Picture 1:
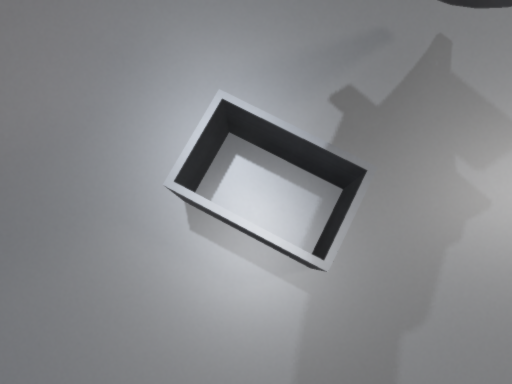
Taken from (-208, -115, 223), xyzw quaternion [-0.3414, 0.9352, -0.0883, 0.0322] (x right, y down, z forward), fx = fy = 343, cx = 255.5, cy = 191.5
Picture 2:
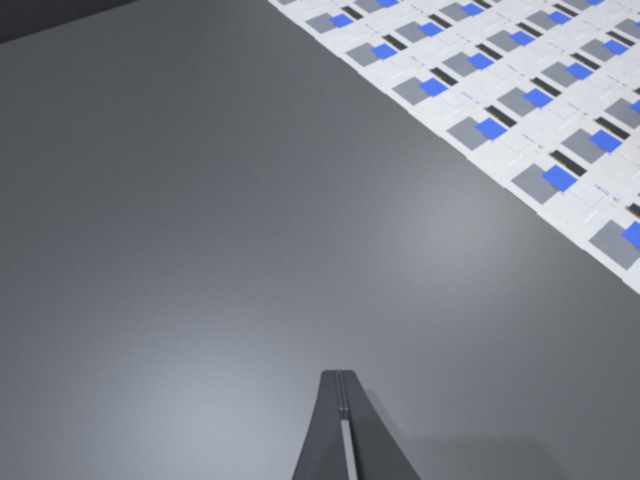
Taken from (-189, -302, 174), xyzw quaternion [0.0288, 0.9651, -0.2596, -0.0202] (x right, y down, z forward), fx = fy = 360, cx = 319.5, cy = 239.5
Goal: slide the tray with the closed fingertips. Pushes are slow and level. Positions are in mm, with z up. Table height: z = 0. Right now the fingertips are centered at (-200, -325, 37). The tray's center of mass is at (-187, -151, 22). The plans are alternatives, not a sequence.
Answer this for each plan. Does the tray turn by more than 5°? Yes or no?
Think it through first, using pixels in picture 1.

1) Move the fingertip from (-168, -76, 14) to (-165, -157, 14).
Center of mass: (268, 188)
Path: (162, 264) to (246, 160)
Looking along the push, its line passes 22 mm left of the center of mass.
Pushing on the left turns it clockwise.
Answer: Yes

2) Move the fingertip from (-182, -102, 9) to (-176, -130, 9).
Center of mass: (268, 188)
Path: (211, 246) to (233, 205)
Looking along the push, its line passes 15 mm left of the center of mass.
Pushing on the left turns it clockwise.
Answer: Yes

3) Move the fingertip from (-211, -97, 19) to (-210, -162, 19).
Center of mass: (268, 188)
Path: (240, 284) to (309, 198)
Looking along the push, its line passes 23 mm right of the center of mass.
Pushing on the right turns it counterclockwise.
Answer: Yes

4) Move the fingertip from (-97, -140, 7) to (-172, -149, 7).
Center of mass: (268, 188)
Path: (153, 119) to (247, 179)
The line of the push goes through the center of mass.
That leaves almost no lever to turn it.
Answer: No

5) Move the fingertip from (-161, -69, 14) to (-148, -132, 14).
Center of mass: (268, 188)
Path: (147, 266) to (200, 173)
Looking along the push, its line passes 43 mm left of the center of mass.
Pushing on the left turns it clockwise.
Answer: Yes
